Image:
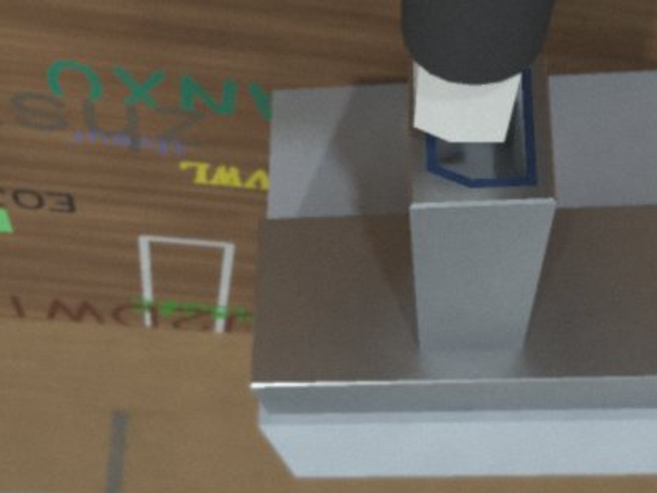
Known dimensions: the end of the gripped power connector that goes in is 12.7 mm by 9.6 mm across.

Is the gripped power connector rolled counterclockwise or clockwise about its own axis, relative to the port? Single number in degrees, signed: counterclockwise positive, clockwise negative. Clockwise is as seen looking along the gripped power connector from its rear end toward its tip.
0

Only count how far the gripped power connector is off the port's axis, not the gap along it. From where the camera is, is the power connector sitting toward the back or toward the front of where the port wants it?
back

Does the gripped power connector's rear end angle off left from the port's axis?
no

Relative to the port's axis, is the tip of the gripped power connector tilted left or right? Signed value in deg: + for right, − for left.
-4

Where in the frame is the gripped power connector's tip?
(457, 92)

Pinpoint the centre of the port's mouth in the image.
(479, 128)

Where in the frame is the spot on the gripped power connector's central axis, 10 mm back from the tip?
(466, 31)

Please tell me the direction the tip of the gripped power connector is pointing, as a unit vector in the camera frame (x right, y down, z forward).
[0.02, 0.30, 0.95]

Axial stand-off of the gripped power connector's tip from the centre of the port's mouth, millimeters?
5.3 mm

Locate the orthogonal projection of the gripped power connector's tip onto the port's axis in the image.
(481, 101)

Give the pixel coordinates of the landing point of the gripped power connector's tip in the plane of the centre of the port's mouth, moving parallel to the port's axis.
(456, 120)
